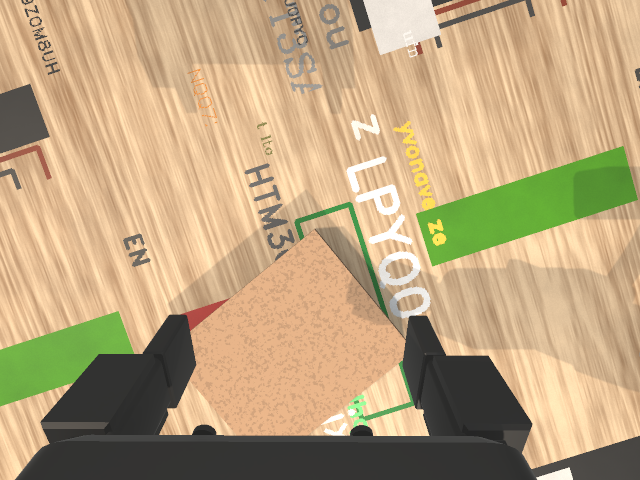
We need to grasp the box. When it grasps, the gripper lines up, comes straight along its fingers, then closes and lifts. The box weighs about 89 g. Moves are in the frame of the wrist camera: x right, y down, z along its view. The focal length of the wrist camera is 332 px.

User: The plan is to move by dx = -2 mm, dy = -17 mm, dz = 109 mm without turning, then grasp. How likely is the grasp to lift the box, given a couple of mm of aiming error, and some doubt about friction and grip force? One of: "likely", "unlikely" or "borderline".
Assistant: unlikely
